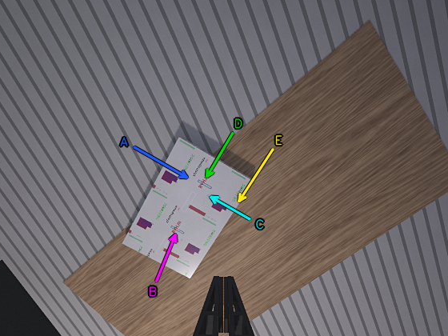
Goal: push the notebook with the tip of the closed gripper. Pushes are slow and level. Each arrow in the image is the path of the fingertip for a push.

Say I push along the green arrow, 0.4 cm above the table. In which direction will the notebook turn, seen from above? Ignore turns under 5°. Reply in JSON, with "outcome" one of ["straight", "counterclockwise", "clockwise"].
{"outcome": "straight"}
